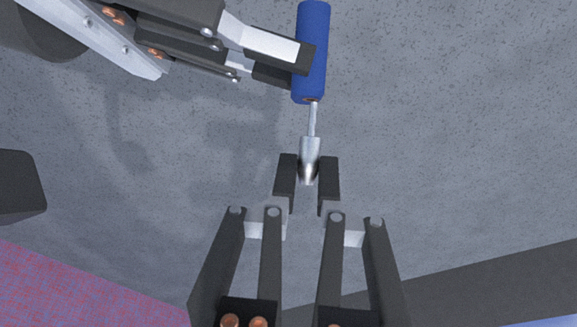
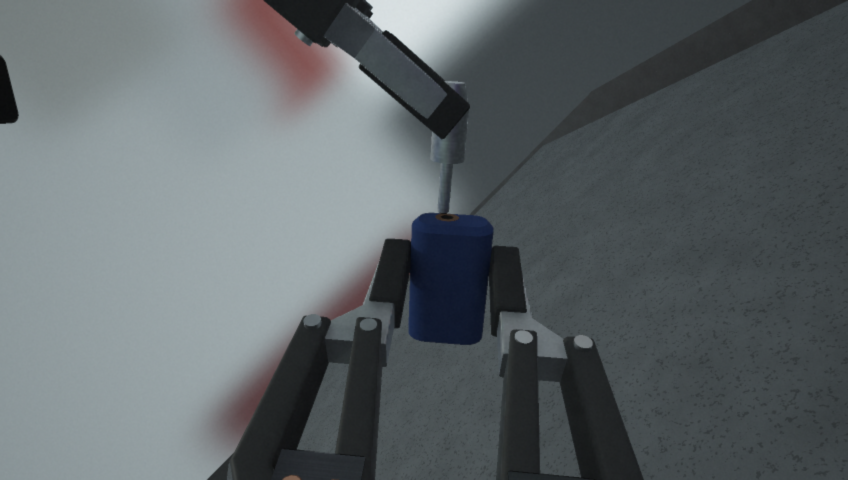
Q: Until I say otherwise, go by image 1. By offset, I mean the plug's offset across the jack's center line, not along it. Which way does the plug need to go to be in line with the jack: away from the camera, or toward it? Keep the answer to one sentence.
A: It needs to go away from the camera.
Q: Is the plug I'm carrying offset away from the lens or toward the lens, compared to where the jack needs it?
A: It's offset toward the lens.
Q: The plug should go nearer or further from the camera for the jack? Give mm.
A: Further, 1 mm.
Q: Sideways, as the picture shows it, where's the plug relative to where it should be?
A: Too far right
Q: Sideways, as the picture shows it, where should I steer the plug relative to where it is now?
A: Further left
